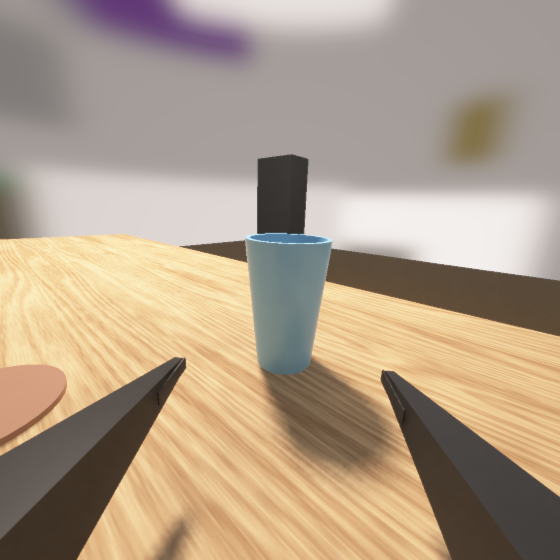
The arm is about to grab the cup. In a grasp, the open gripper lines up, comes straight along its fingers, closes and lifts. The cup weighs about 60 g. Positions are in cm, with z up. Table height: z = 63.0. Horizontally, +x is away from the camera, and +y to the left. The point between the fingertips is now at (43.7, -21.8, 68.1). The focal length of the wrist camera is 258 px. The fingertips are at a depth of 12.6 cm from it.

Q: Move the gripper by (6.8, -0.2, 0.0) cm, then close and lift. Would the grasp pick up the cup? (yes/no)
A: no
